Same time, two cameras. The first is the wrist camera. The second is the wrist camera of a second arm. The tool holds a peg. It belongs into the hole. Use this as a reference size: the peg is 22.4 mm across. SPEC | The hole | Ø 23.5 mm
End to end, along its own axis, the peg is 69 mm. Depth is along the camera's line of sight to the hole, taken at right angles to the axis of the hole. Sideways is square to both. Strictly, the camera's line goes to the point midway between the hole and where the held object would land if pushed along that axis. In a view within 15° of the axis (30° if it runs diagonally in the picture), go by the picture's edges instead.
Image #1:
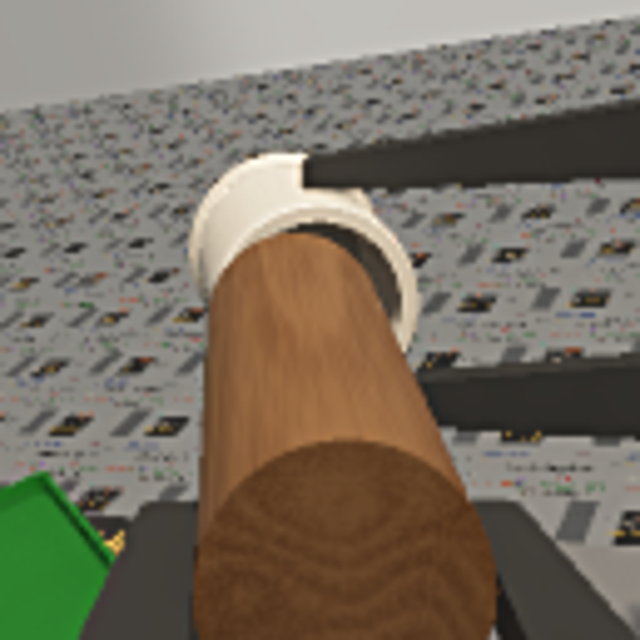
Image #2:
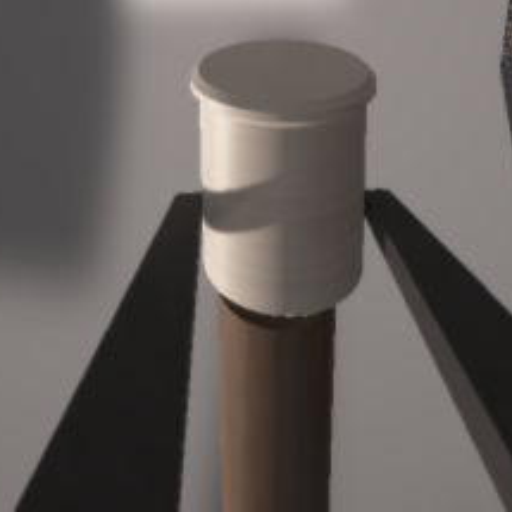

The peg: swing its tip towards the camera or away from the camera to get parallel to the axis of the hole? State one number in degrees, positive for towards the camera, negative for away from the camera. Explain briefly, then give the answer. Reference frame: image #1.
If it were straight, the peg would be seen about 18° from end-on
It's seen about 16° from end-on
Its tail end leans 18 - 16 = 2° towards the camera, so its tip points away from the camera
=> 2
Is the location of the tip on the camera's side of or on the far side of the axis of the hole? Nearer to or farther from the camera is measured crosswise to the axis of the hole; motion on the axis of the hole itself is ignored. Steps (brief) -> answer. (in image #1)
Image #1: tip at (293, 319), hole at (317, 307)
Image #2: tip at (276, 278), hole at (282, 256)
Let g be the gap along the axis, d the offset away from image #1's camera, and s the offset to the right in image #1
s ≈ -3.5 mm
In image #1 it looks -0.3 mm out along the axis: 0.31 g + 0.95 d + 0.03 s = -0.3
In image #2 it looks 3.7 mm out along the axis: 0.8 g + 0.23 d + 0.55 s = 3.7
Solving: g = 7.8 mm, d = -2.8 mm
=> camera's side
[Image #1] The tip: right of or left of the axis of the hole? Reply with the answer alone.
left
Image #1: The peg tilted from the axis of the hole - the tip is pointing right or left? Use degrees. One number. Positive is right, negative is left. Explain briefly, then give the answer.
Tip at (293, 319)
50 mm back along its center line: (324, 482)
If it were straight, that would be at (370, 481)
The difference has a component of 41.1 px left
At about 11.35 px/mm, that's 41.1 / 11.35 = 3.6 mm
Its tail end leans asin(3.6 / 50) = 4° that way, so its tip points right
=> 4
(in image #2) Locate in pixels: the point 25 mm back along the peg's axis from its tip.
(275, 384)
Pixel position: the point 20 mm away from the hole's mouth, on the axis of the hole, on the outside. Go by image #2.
(282, 354)
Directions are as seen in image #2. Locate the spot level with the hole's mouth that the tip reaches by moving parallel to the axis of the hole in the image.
(276, 240)
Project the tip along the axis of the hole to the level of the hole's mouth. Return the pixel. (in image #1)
(285, 303)
